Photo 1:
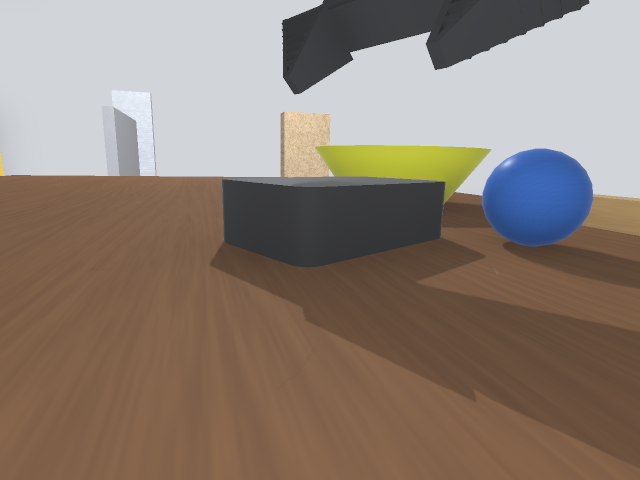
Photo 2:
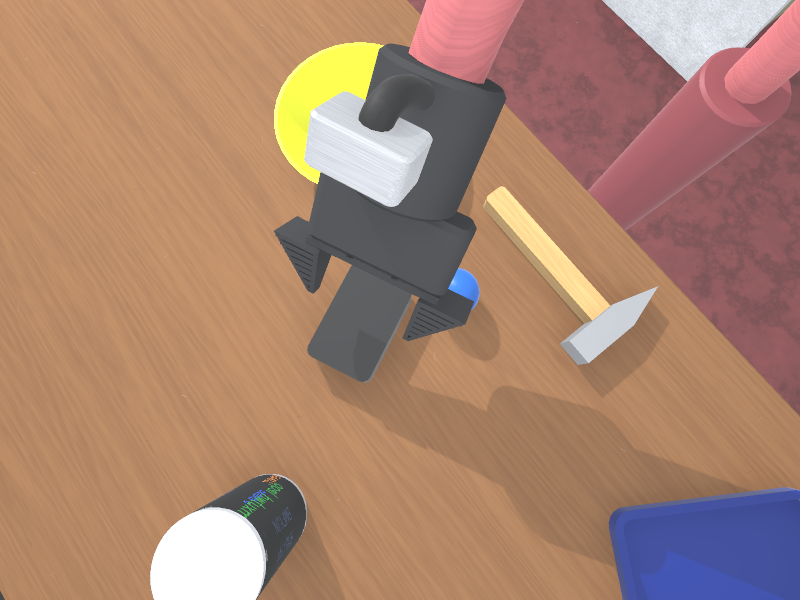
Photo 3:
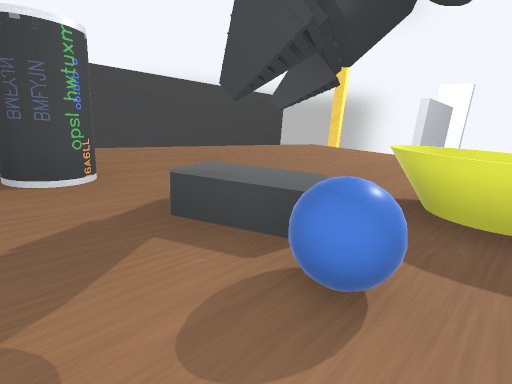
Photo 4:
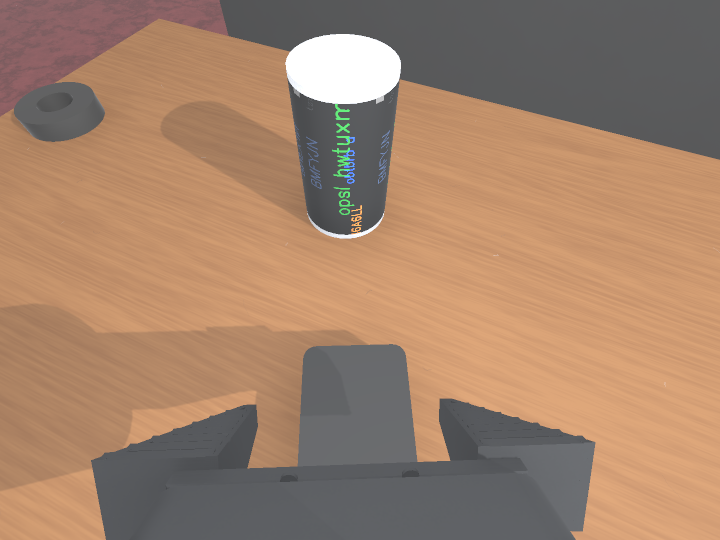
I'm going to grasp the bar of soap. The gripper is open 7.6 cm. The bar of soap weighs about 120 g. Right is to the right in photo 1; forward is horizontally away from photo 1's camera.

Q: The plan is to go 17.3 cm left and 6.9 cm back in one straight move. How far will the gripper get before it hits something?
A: About 15.9 cm
